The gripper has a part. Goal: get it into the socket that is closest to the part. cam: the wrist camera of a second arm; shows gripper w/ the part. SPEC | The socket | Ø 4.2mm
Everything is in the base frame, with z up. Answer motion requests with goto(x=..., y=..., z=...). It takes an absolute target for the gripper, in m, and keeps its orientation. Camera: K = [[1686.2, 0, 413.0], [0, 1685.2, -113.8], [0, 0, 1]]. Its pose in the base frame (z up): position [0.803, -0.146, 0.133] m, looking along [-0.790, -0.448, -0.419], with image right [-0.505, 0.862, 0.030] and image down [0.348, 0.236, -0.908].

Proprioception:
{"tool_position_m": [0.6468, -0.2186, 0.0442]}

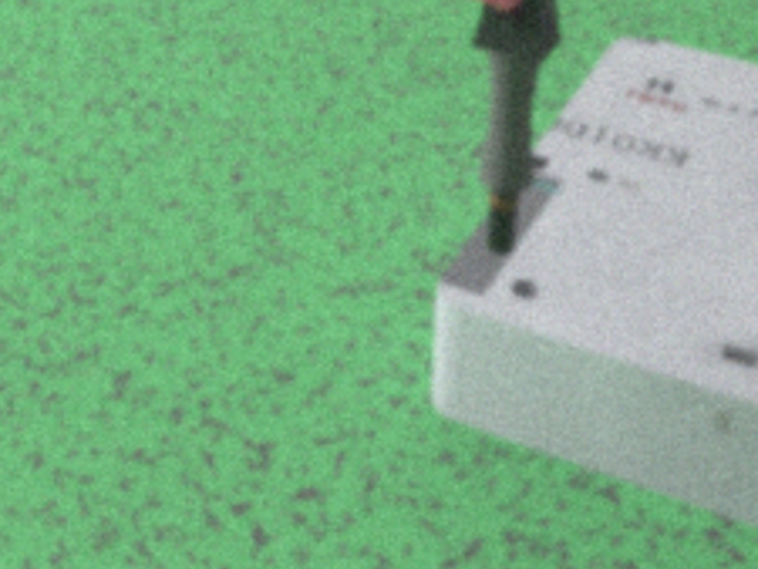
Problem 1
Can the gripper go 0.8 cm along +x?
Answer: goto(x=0.6548, y=-0.2186, z=0.0442)

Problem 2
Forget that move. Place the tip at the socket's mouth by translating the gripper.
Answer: goto(x=0.6370, y=-0.2191, z=0.0308)
